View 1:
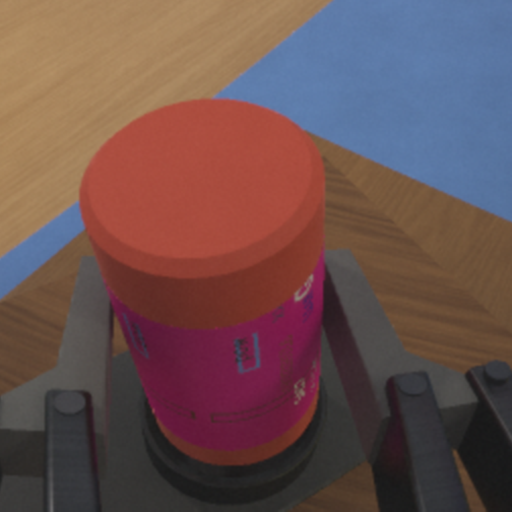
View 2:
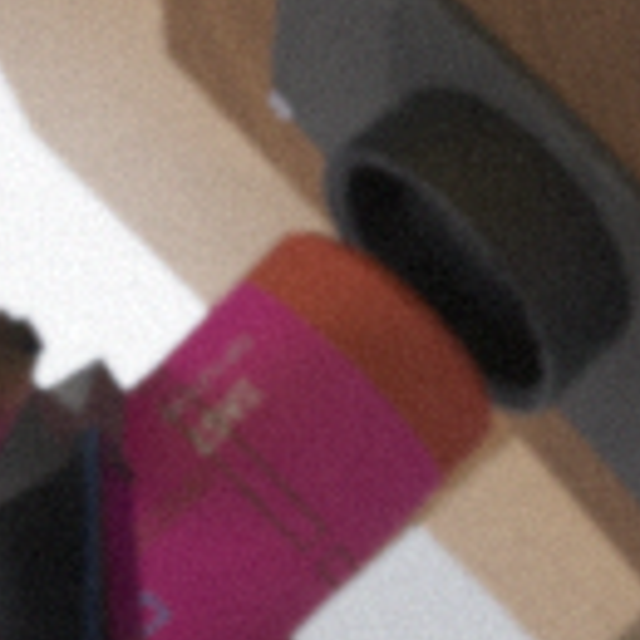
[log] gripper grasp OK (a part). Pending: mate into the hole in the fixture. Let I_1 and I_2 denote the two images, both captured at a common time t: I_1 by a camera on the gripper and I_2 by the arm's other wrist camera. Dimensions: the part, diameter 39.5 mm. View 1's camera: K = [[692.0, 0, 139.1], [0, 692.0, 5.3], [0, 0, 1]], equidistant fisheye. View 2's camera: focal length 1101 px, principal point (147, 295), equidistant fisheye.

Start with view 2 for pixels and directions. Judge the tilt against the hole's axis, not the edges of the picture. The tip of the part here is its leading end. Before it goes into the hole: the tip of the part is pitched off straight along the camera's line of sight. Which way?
Toward the lens
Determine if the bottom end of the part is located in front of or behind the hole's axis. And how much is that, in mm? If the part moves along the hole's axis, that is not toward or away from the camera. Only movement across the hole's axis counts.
in front, 1.8 mm
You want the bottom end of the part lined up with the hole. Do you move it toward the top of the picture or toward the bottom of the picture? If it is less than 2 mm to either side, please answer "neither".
neither
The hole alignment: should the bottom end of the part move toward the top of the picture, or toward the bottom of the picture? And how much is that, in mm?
up, 0.8 mm
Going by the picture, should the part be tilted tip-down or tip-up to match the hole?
tip-down
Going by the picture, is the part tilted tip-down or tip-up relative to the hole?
tip-up
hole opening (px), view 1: (233, 401)
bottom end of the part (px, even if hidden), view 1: (235, 395)
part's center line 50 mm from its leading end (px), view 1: (216, 278)
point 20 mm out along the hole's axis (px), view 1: (237, 366)
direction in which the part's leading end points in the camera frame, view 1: [0.17, 0.85, 0.50]
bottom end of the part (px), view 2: (395, 326)
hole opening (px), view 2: (431, 288)
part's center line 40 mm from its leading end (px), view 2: (187, 534)
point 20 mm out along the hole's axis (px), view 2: (326, 377)
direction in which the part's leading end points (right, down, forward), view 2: [0.72, -0.69, 0.10]
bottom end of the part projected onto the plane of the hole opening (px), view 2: (438, 289)
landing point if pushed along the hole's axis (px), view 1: (234, 408)
